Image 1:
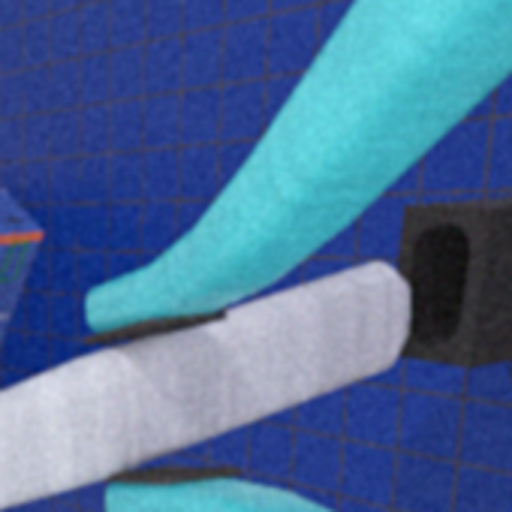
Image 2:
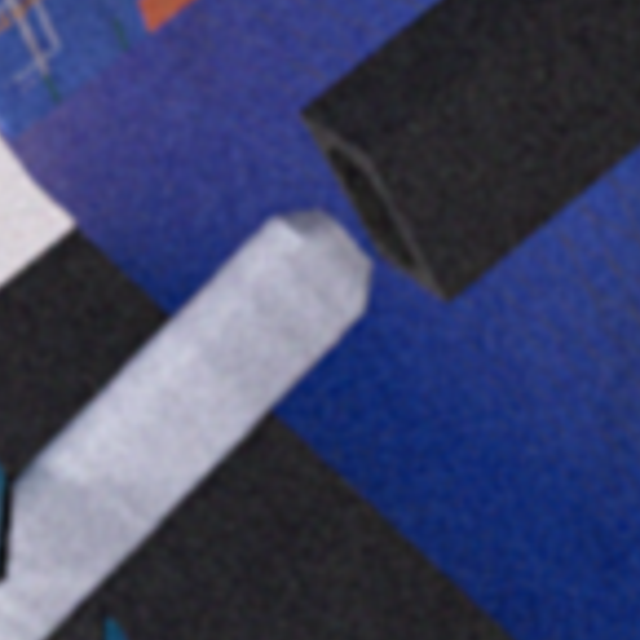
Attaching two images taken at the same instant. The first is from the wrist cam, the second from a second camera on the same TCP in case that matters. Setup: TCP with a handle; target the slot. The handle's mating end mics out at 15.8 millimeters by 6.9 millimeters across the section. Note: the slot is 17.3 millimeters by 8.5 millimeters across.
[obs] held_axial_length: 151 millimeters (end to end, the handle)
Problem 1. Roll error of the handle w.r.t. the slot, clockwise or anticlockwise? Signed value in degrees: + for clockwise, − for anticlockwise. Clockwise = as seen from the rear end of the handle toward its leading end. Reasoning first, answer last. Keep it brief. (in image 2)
Across its leading end, its midline runs from (323, 211) to (366, 263)
Matched to the slot, that would run from (322, 211) to (367, 263)
So it's rolled about 1° clockwise
Answer: 1
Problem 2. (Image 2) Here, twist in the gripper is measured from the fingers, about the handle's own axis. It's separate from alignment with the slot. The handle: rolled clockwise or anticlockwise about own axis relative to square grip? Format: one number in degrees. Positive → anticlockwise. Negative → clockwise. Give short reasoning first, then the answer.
Across its leading end, its midline runs from (323, 211) to (366, 263)
Square in the fingers, that would run from (317, 207) to (373, 267)
So it's rolled about 17° clockwise
Answer: -17
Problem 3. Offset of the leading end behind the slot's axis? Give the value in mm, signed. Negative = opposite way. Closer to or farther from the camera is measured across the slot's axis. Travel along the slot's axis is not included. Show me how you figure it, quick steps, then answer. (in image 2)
Image 2: leading end at (345, 237), slot at (372, 208)
Image 1: leading end at (395, 310), slot at (436, 285)
Let g be the gap along the axis, d the offset away from image 2's camera, and s the offset downward in image 2
s ≈ 0.6 mm
In image 2 it looks 4.2 mm out along the axis: 0.97 g + 0.24 d = 4.2
In image 1 it looks 5.2 mm out along the axis: 0.57 g + 0.74 d - 0.37 s = 5.2
Solving: g = 3.1 mm, d = 4.9 mm
Answer: 4.9
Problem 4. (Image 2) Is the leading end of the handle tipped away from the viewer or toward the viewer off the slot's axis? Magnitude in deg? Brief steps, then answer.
If it were straight, the handle would be seen about 78° from end-on
It's seen about 83° from end-on
Its rear end leans 83 - 78 = 5° away from the viewer, so its leading end points toward the viewer
Answer: 5° toward
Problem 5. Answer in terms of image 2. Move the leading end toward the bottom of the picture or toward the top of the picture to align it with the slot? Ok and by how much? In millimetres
0.6 mm up
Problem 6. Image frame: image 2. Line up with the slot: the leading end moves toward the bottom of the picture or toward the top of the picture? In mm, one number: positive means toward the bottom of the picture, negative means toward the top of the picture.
-0.6
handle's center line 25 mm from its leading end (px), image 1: (269, 355)
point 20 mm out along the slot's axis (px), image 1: (337, 299)
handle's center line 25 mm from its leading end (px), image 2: (179, 407)
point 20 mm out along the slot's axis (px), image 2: (222, 330)
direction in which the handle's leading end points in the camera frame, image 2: [0.70, -0.71, 0.01]
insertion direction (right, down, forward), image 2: [0.78, -0.62, 0.08]
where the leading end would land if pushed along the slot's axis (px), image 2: (367, 220)
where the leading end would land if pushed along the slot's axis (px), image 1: (410, 308)
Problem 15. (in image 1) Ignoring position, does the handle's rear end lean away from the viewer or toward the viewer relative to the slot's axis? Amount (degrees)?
2° away
